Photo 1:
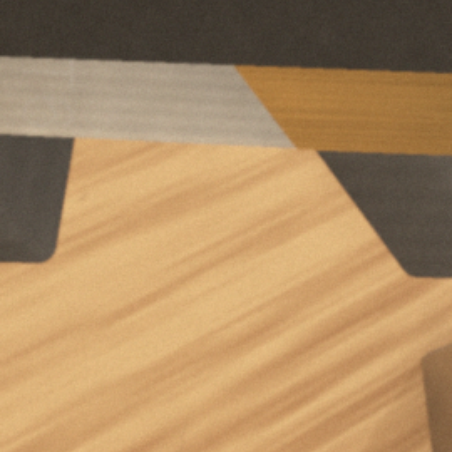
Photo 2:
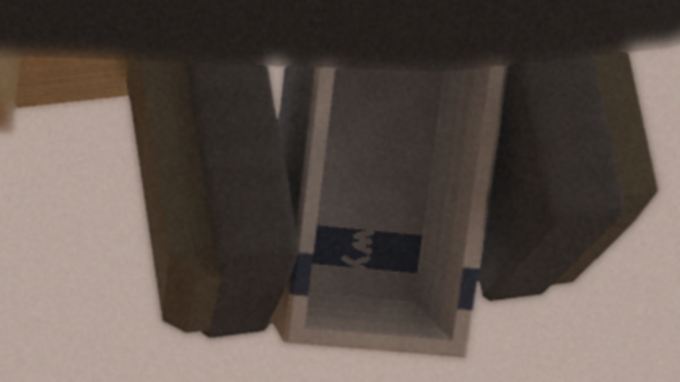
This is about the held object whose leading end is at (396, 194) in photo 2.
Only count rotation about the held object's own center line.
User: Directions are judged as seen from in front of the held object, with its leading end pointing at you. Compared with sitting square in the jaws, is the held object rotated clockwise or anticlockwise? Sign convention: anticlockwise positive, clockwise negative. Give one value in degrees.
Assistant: -12

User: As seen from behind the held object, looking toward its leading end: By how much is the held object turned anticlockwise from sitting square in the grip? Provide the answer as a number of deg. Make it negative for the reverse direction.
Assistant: 12

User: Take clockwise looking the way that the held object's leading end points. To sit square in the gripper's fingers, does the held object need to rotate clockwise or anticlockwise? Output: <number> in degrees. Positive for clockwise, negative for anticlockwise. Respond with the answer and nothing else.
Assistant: 12
